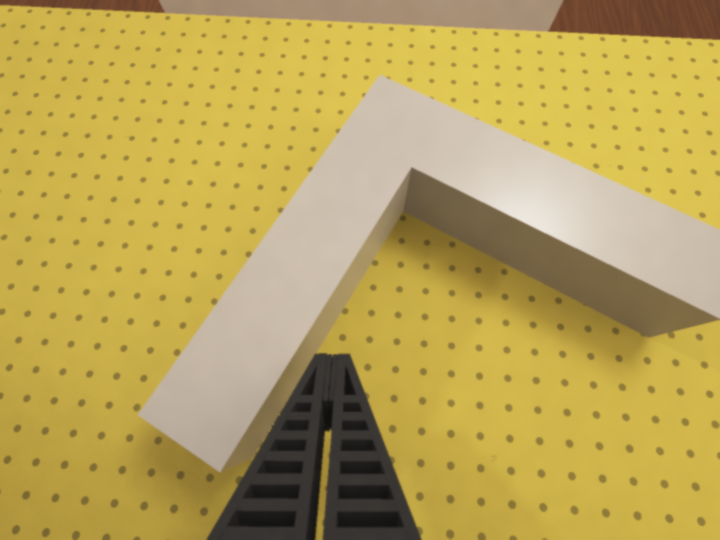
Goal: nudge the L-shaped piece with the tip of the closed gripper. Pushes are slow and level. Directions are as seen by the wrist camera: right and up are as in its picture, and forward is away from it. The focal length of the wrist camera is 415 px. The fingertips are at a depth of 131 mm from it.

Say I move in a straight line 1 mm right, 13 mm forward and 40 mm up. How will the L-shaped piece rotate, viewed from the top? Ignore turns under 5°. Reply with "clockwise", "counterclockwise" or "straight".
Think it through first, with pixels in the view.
The push goes from [333, 369] to [340, 243].
In the view, it goes mostly up.
The center of mass is at [419, 244]. Projected to the push's height, it's at [423, 232].
The push's line passes left of the center of mass.
Pushing up, left of the center of mass, turns it clockwise.
Answer: clockwise

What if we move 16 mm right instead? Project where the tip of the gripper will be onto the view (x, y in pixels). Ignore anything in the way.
[385, 369]

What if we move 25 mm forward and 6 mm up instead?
[336, 338]
